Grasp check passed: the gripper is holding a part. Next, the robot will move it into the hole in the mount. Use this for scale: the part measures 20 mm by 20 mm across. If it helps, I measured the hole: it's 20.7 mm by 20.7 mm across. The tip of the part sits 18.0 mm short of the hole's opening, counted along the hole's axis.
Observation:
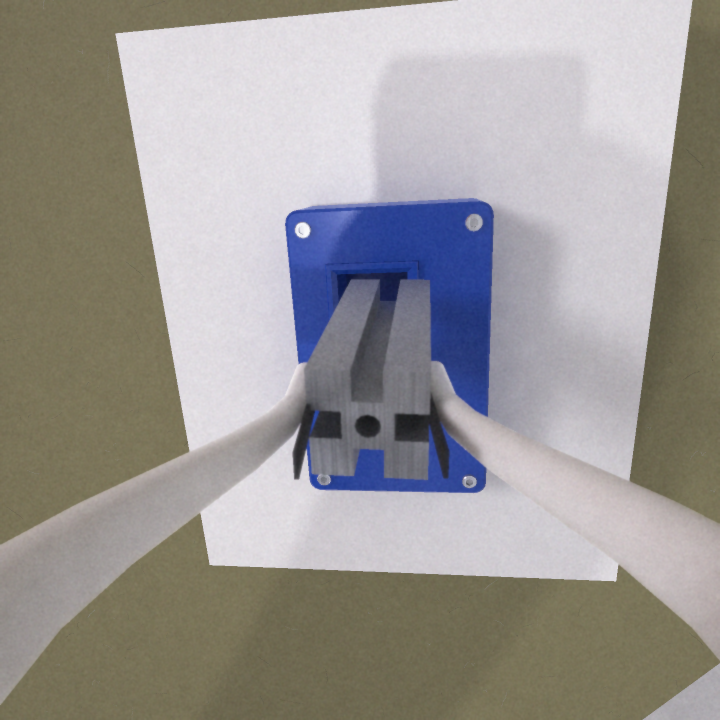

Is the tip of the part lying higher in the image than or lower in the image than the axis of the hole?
Higher
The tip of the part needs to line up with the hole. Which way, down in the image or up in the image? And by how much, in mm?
Down, 2.4 mm
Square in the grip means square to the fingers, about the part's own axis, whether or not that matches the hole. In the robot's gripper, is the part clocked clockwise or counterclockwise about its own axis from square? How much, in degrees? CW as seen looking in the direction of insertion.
0°
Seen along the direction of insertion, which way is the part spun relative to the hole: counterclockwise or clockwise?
It's spun clockwise.
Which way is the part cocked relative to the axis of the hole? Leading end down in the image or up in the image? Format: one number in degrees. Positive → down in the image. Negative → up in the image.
-4
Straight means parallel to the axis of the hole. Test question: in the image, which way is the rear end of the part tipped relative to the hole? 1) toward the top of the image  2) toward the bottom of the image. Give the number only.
2
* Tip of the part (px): (390, 317)
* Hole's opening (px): (372, 309)
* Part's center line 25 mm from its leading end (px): (382, 354)
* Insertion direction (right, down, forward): [0.12, -0.33, 0.94]
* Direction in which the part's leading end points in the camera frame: [0.12, -0.40, 0.91]
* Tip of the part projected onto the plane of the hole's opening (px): (394, 301)
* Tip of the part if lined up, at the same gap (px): (366, 325)
